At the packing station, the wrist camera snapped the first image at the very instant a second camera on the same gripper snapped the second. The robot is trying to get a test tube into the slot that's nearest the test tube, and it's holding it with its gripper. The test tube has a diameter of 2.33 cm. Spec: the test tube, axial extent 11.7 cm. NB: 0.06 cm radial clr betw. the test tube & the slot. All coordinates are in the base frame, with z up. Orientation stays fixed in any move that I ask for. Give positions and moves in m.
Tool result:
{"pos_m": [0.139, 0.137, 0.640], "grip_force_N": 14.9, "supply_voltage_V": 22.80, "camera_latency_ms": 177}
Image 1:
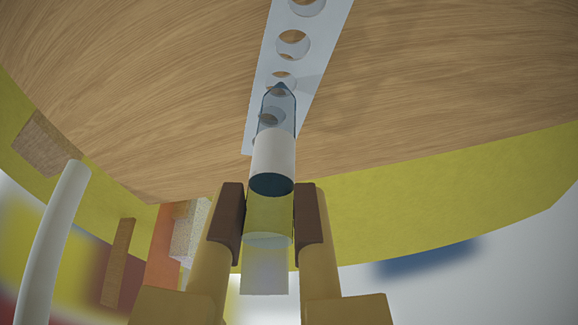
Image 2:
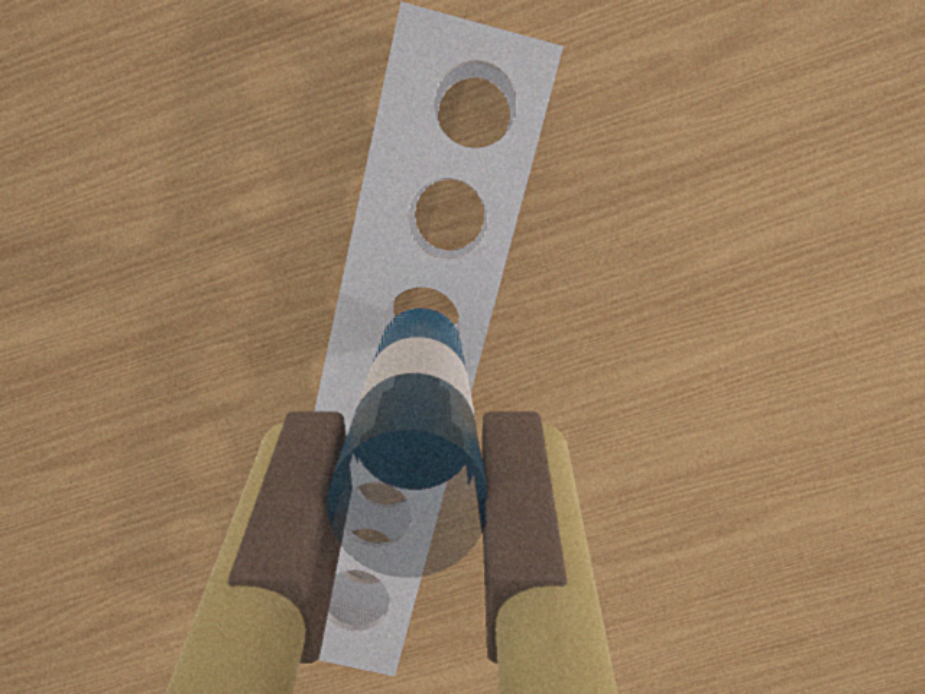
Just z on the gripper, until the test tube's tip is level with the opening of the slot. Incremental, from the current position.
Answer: [0.000, 0.000, -0.003]
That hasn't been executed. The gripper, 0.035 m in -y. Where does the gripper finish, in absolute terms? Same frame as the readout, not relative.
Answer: [0.139, 0.102, 0.640]
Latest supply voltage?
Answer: 22.80 V
